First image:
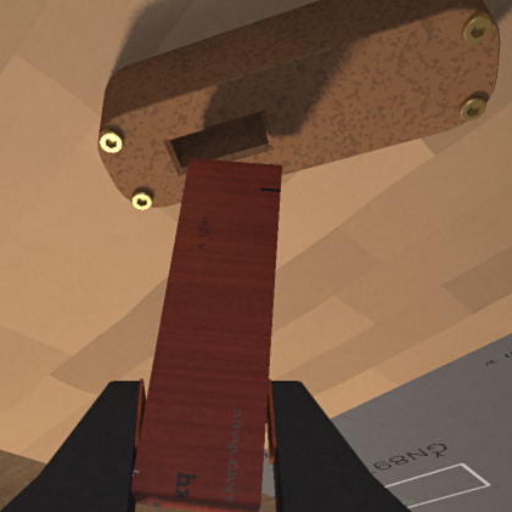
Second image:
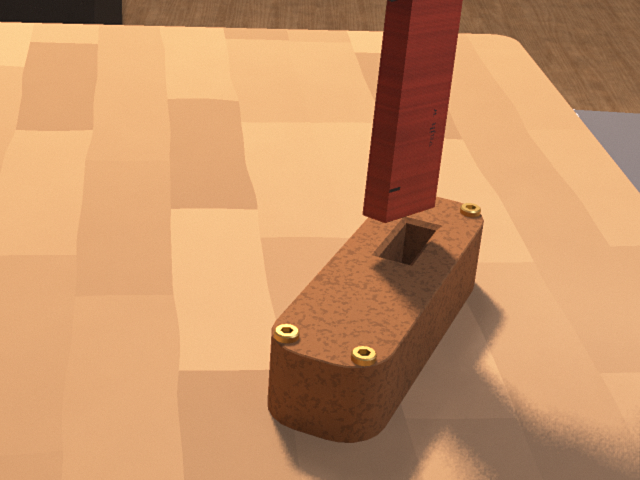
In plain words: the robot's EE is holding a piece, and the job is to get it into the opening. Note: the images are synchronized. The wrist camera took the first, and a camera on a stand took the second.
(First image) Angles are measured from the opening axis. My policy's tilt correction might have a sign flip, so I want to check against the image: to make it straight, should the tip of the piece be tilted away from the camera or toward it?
The tip should be tilted away from the camera.

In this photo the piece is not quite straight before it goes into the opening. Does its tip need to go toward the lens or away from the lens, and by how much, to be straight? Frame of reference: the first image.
Away from the lens, 4°

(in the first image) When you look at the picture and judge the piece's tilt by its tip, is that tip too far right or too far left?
The tip is too far right.

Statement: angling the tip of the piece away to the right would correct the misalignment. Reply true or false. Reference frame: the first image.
false

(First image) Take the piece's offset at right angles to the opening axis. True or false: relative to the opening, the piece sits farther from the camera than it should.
True

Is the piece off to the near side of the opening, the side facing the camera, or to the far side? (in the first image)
far

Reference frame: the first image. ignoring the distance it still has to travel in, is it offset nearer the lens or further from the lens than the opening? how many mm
further from the lens, 2 mm

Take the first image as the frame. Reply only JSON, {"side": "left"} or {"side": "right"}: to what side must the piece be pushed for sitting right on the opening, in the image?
{"side": "left"}

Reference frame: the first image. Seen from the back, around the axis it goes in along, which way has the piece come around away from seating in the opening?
Clockwise
